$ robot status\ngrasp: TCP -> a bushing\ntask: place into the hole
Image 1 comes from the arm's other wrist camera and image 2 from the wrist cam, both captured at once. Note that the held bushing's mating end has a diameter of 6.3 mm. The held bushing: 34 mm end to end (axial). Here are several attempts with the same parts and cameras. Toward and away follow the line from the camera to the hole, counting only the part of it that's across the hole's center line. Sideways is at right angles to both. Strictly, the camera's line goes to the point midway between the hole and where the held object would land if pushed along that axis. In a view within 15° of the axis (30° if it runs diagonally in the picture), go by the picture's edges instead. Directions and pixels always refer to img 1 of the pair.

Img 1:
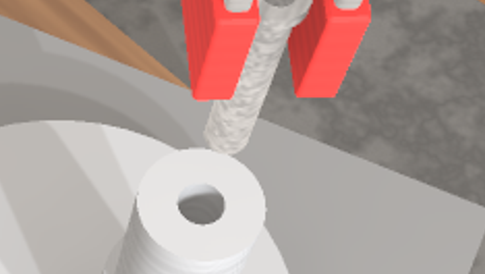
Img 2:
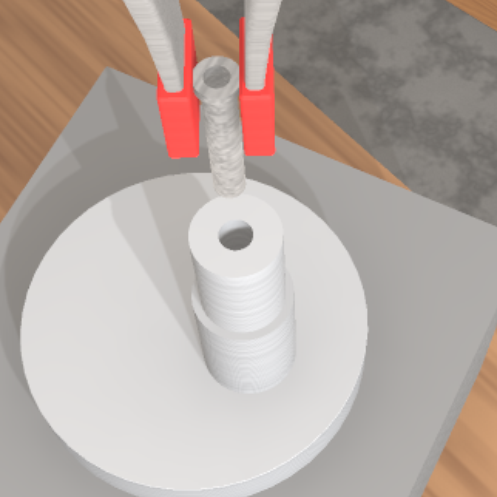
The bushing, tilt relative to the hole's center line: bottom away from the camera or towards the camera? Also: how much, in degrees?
0.0°

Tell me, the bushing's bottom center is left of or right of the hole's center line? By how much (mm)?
0 mm

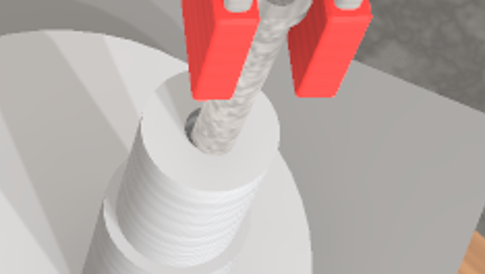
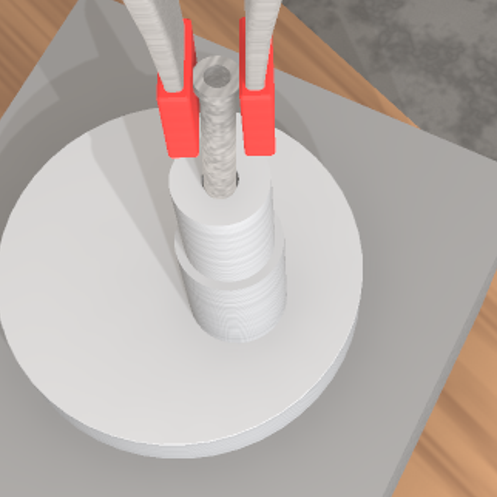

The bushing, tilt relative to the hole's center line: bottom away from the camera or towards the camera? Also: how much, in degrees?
5.5° towards

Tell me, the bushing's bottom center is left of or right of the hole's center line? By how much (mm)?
1 mm right
